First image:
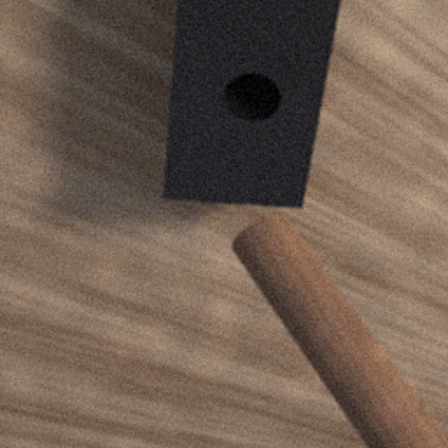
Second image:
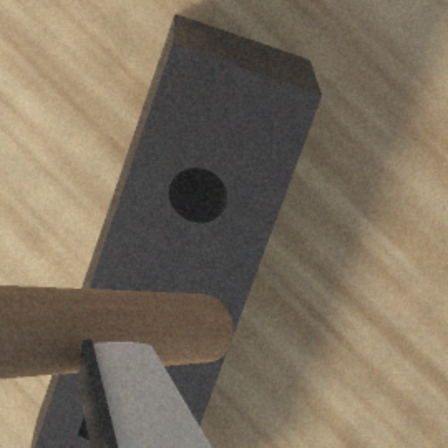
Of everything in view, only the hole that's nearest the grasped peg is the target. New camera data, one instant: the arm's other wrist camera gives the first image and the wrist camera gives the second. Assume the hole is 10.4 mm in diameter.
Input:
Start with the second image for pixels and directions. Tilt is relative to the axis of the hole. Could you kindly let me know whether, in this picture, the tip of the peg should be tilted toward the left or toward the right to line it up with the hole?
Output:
The tip should be tilted toward the left.

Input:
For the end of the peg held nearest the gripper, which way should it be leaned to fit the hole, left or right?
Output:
right

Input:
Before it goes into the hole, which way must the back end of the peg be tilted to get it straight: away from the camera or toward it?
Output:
The back end must be tilted 27° away from the camera.

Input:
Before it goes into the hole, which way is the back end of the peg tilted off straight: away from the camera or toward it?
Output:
The back end is tilted 27° toward the camera.
